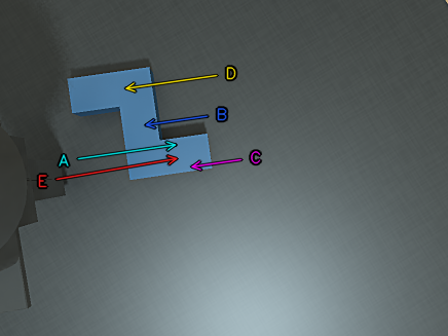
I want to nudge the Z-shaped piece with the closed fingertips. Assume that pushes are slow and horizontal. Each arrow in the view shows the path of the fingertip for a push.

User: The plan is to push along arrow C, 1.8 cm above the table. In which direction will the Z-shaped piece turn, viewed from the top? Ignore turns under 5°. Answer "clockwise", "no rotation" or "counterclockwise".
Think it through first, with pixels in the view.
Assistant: The push goes from [241, 159] to [192, 166].
In the view, it goes mostly left.
The center of mass is at [142, 124].
The push's line passes below the center of mass.
Pushing left, below the center of mass, turns it clockwise.
Answer: clockwise
